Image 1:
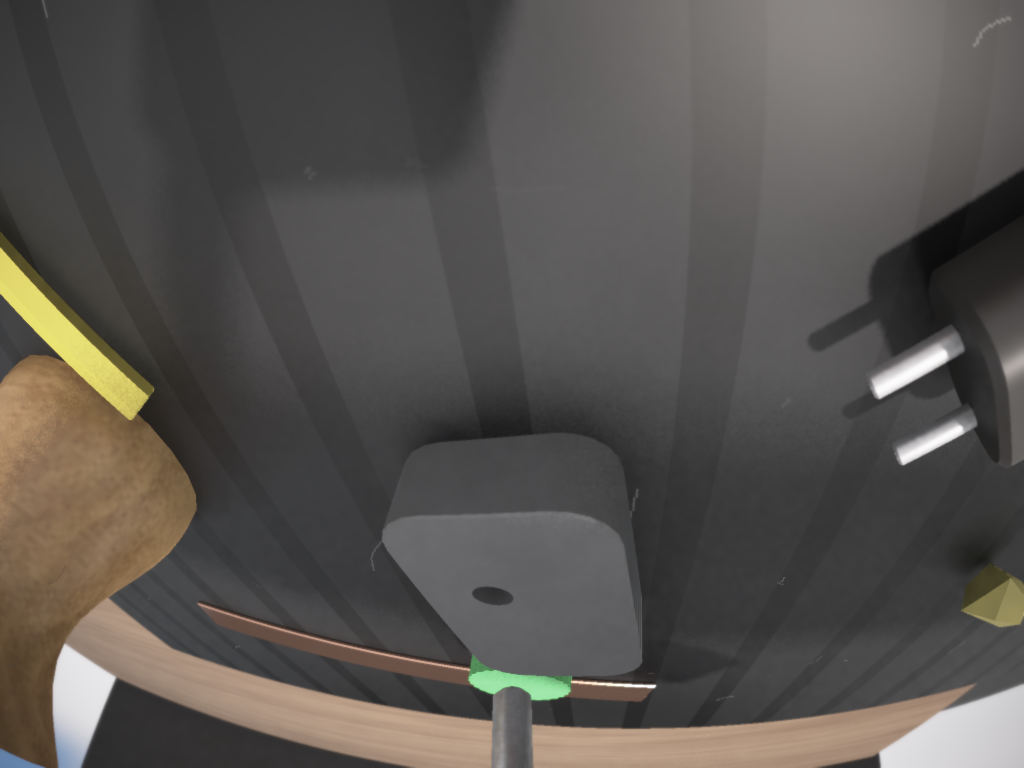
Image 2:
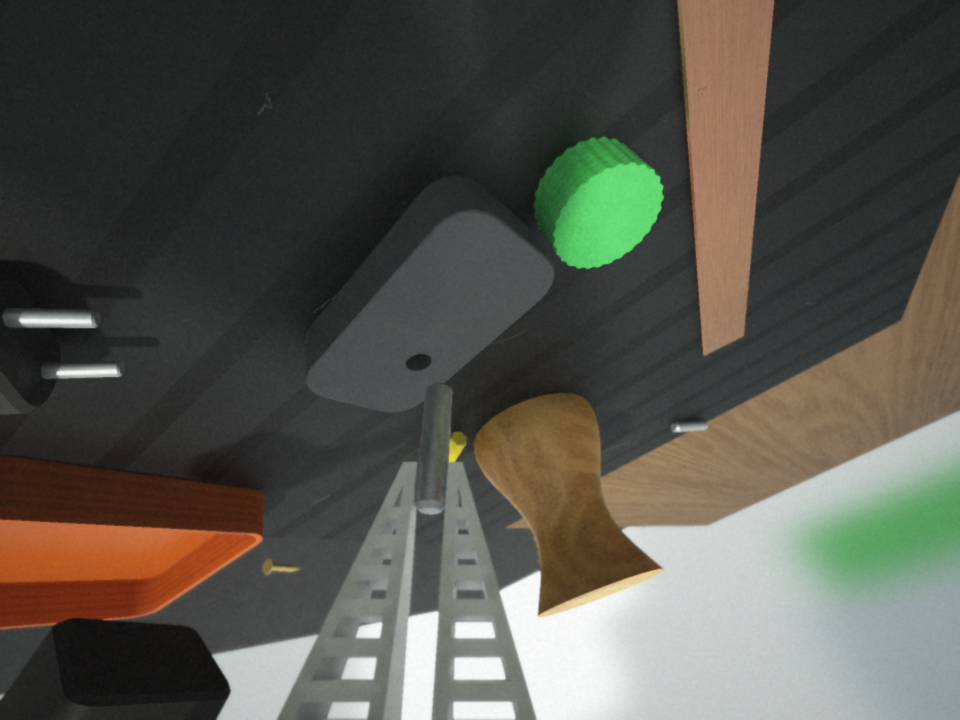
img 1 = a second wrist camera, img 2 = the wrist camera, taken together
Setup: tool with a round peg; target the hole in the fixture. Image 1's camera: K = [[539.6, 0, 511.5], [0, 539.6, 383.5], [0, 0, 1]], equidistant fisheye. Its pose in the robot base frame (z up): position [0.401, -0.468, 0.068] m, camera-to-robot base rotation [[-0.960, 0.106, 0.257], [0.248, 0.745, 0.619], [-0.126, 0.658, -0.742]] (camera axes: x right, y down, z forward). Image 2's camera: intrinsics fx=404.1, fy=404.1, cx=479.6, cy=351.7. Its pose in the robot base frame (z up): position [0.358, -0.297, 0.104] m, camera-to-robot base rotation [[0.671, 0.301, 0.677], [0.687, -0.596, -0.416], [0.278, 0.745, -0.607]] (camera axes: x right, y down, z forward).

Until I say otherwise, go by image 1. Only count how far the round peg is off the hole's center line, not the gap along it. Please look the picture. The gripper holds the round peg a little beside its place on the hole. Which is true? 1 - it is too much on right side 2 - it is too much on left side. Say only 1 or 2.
1
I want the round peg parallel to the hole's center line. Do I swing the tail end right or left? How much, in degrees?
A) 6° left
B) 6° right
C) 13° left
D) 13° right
A
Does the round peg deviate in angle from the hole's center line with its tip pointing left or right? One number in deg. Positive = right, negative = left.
-6
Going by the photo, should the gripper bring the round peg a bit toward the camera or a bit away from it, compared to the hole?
A bit toward the camera, 7.6 mm.
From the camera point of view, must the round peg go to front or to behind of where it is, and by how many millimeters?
To front, 7.6 mm
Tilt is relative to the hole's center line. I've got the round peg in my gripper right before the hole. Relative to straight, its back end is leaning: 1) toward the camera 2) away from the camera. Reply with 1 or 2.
1
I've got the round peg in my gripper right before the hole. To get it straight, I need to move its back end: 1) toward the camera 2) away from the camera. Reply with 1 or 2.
2
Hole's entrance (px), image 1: (492, 596)
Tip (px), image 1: (512, 692)
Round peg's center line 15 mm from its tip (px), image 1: (512, 755)
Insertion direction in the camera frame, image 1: [0.13, -0.66, 0.74]
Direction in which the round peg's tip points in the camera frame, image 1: [0.00, -0.45, 0.89]
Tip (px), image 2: (439, 387)
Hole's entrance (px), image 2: (418, 362)
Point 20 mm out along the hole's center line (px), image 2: (430, 412)
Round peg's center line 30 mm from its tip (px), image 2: (431, 489)
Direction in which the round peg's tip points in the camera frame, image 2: [0.00, -0.79, 0.62]
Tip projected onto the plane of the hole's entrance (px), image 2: (426, 341)
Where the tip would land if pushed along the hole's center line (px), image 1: (522, 615)
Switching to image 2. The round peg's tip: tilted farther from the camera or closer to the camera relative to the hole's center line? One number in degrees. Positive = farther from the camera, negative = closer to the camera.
0
